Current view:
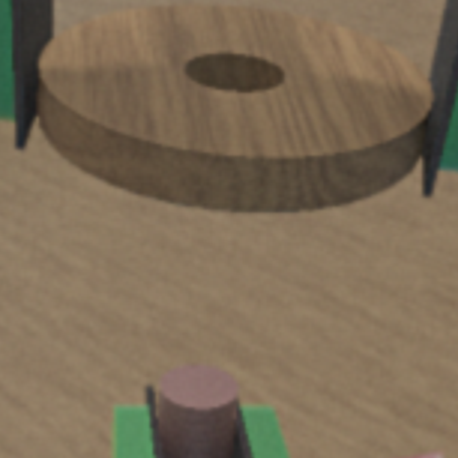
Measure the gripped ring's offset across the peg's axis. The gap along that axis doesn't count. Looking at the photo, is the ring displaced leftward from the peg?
No
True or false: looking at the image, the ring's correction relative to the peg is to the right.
False
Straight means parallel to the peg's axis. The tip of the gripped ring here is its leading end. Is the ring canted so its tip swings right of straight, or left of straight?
Left
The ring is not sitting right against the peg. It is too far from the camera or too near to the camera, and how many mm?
Too far from the camera, by 5.4 mm.
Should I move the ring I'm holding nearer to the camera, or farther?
I should move it nearer.
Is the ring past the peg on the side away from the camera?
Yes
